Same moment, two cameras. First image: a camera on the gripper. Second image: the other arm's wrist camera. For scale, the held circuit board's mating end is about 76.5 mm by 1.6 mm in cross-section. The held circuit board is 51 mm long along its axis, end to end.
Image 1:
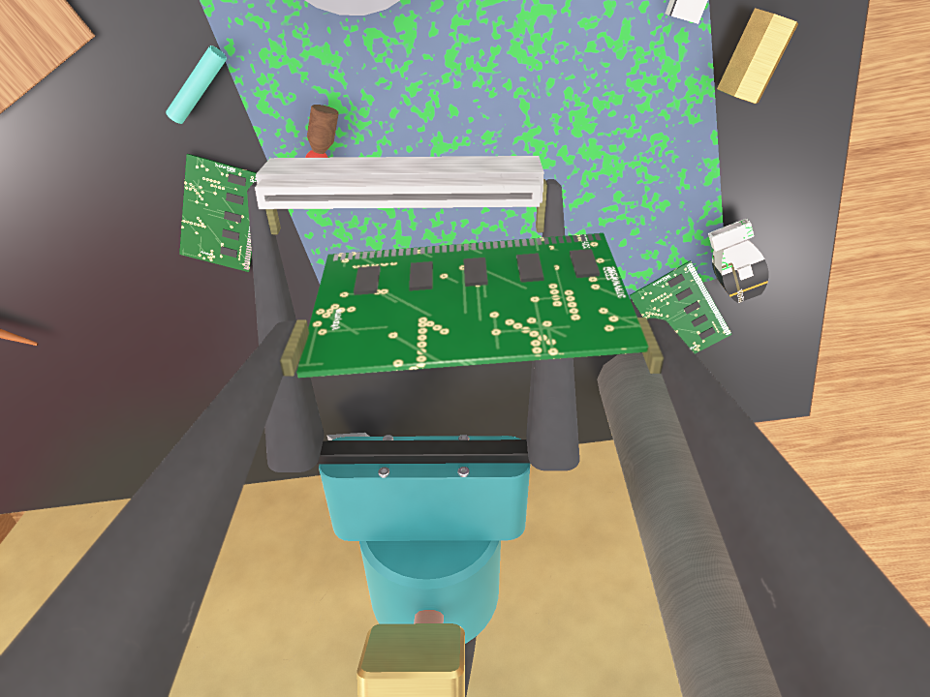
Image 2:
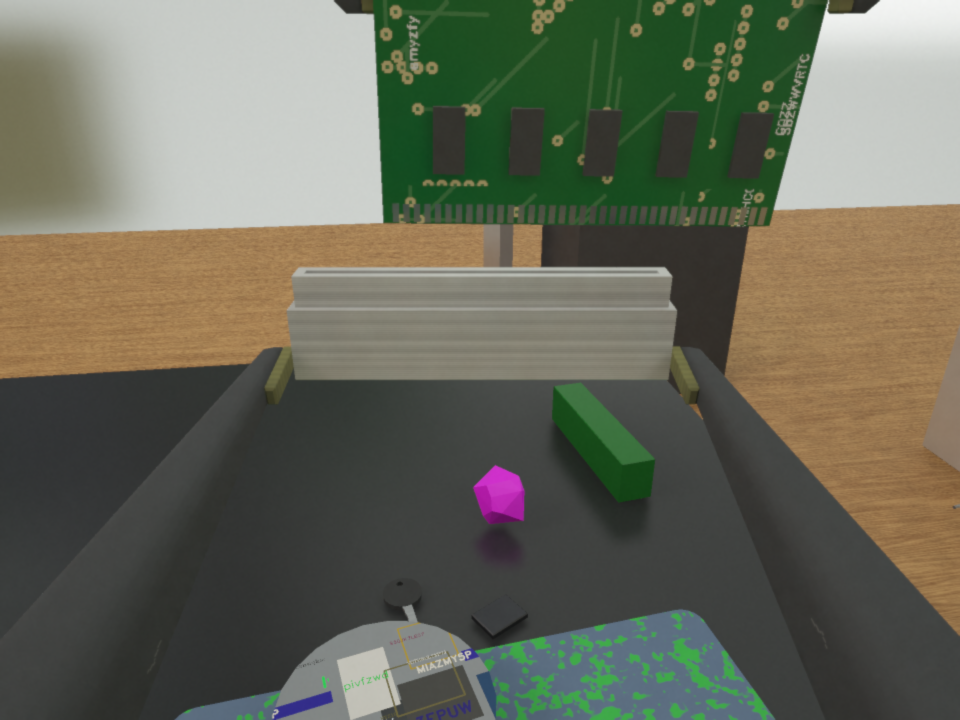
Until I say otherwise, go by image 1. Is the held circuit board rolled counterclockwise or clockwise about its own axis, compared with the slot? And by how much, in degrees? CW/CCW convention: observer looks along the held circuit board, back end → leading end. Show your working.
Across its leading end, its midline runs from (334, 255) to (597, 235)
Matched to the slot, that would run from (333, 248) to (596, 242)
So it's rolled about 4° counterclockwise
Final answer: 4° counterclockwise

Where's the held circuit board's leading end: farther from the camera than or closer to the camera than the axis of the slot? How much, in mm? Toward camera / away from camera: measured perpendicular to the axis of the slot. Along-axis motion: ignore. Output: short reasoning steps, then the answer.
Image 1: leading end at (465, 245), slot at (398, 197)
Image 2: leading end at (579, 224), slot at (481, 272)
Let g be the gap along the axis, d the offset away from image 1's camera, and s the offset to the right in image 1
s ≈ 20.5 mm
In image 1 it looks 7.5 mm out along the axis: 0.35 g + 0.93 d - 0.14 s = 7.5
In image 2 it looks 9.4 mm out along the axis: 0.95 g - 0.3 d - 0.05 s = 9.4
Solving: g = 13.0 mm, d = 6.3 mm
Final answer: 6.3 mm farther

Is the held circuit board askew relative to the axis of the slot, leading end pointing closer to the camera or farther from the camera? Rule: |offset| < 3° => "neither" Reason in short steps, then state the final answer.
If it were straight, the held circuit board would be seen about 23° from end-on
It's seen about 30° from end-on
Its back end leans 30 - 23 = 7° farther from the camera, so its leading end points closer to the camera
Final answer: closer

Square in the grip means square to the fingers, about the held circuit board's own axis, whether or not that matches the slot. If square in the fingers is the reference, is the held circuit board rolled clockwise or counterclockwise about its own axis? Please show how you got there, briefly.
Across its leading end, its midline runs from (334, 255) to (597, 235)
Square in the fingers, that would run from (333, 248) to (596, 242)
So it's rolled about 4° counterclockwise
Final answer: counterclockwise

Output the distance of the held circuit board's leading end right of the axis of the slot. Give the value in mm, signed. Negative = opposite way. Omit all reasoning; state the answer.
20.5
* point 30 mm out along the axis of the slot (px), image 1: (387, 238)
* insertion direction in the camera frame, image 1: [0.00, -0.53, 0.85]
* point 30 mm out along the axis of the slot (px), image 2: (481, 127)
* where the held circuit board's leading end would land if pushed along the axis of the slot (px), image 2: (575, 286)
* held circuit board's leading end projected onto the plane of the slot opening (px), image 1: (465, 228)

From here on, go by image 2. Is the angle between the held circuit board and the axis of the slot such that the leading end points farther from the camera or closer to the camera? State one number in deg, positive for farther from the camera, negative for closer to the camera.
6

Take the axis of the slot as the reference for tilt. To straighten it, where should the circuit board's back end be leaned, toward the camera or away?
It should be leaned away from the camera.
